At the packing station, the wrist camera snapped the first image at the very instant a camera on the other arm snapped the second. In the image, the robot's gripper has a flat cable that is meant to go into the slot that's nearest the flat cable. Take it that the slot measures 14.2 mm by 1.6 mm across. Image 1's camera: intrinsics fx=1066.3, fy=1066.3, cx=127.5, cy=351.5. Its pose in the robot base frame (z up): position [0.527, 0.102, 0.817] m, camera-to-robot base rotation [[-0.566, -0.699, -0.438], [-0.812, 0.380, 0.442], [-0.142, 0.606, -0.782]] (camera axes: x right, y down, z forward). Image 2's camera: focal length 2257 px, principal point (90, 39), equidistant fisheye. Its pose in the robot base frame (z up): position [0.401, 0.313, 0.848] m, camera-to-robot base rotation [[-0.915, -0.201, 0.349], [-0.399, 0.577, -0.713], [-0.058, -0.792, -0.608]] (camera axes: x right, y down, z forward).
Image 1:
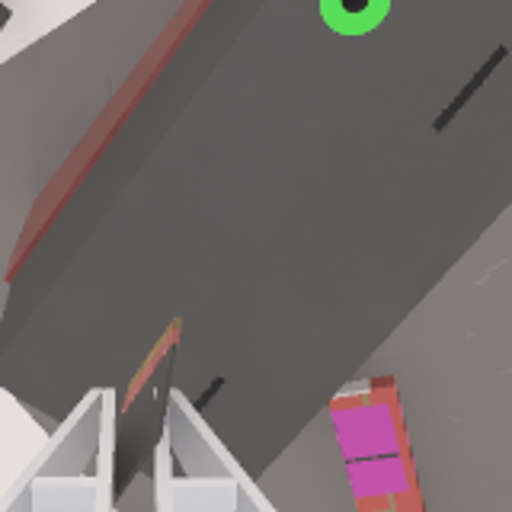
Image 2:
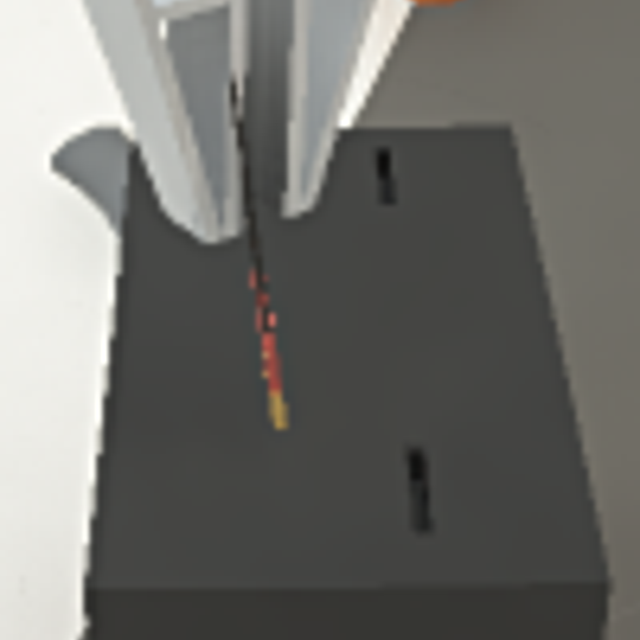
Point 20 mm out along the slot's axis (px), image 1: (201, 478)
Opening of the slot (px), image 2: (419, 489)
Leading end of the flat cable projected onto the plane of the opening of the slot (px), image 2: (274, 447)
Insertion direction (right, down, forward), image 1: [0.01, -0.45, 0.89]
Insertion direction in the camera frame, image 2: [0.04, 0.91, 0.41]
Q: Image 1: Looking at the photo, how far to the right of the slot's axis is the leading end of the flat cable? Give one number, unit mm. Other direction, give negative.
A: -5.8
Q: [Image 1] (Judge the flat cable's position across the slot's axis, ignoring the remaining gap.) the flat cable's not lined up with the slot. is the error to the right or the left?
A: to the left
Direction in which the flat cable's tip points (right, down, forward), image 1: [0.10, -0.40, 0.91]
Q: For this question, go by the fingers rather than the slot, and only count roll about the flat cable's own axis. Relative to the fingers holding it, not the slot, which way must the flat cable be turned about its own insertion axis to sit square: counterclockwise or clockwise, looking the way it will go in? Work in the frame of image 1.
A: Counterclockwise
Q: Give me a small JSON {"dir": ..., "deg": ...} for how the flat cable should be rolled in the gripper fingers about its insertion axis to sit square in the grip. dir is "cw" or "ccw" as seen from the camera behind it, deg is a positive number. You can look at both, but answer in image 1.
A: {"dir": "ccw", "deg": 30.8}
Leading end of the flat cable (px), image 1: (155, 352)
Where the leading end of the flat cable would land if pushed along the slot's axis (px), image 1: (154, 332)
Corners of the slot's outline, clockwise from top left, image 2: (406, 447), (423, 447), (432, 533), (415, 533)
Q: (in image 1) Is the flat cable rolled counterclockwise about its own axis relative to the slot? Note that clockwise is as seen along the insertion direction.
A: Yes
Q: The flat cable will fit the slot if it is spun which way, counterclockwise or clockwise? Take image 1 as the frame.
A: clockwise
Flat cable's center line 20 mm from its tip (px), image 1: (143, 410)
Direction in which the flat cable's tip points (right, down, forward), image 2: [0.15, 0.90, 0.41]
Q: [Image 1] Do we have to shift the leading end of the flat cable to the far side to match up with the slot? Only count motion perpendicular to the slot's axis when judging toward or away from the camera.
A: Yes
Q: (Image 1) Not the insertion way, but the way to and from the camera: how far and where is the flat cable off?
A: 14.6 mm too close to the camera
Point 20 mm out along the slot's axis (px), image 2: (425, 311)
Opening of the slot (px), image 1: (195, 410)
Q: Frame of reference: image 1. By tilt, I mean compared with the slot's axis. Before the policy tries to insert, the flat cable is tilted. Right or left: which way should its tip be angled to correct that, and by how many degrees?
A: Left, 5.0 degrees
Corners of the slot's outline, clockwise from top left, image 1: (217, 376), (225, 382), (173, 442), (165, 437)
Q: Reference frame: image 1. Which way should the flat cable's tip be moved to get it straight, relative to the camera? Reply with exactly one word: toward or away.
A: toward
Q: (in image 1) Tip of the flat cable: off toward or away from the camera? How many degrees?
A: Away, 3.8°
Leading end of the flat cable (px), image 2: (274, 389)
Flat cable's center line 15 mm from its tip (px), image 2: (256, 257)
